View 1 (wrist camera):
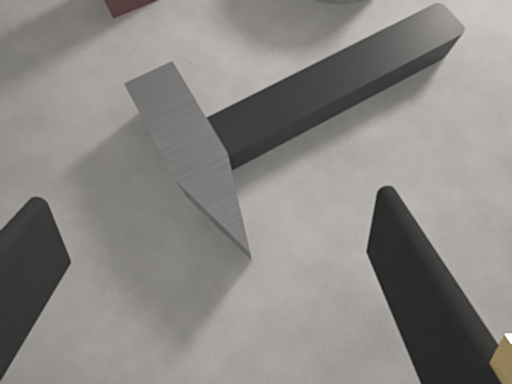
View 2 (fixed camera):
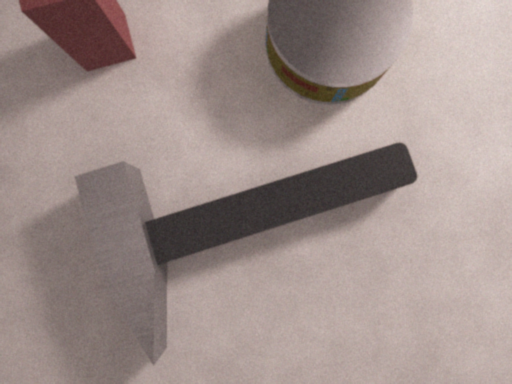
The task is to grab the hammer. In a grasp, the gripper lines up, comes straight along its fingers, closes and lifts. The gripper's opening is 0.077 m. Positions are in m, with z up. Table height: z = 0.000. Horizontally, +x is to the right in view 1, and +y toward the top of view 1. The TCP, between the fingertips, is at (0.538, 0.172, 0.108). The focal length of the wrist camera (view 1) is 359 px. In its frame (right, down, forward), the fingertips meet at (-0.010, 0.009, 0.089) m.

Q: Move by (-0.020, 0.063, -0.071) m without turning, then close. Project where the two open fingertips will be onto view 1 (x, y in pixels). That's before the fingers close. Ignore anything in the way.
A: (118, 135) and (275, 130)

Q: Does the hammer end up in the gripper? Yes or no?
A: No

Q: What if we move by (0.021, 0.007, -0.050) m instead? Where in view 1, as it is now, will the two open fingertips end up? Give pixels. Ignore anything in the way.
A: (185, 241) and (385, 234)

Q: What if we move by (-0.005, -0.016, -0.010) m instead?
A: (54, 300) and (347, 290)

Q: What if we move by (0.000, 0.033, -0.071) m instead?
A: (153, 193) and (318, 188)

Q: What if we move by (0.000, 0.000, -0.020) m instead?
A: (94, 246) and (351, 237)
